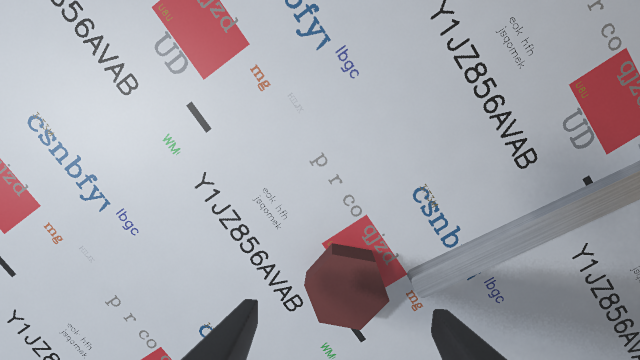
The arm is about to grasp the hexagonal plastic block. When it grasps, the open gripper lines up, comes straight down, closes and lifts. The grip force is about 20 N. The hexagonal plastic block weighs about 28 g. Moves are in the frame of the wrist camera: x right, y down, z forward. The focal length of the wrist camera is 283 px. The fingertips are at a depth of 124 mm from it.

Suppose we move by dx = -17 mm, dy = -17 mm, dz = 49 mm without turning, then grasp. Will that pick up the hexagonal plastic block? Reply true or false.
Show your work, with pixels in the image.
Open fingertips: (248, 247) and (372, 253)
Their height above the table: 12 mm
Way in: a finger hits the hexagonal plastic block at (376, 264).
Answer: false

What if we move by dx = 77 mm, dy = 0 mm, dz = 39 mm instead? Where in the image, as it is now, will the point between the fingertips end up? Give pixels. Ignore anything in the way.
(473, 283)

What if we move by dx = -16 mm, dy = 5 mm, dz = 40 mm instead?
(311, 291)

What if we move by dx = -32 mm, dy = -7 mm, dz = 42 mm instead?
(283, 269)

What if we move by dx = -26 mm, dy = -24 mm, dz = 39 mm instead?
(292, 241)

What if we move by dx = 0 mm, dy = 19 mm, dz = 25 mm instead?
(340, 329)

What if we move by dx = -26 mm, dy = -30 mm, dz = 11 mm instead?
(288, 241)

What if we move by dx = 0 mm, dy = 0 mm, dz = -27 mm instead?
(352, 353)
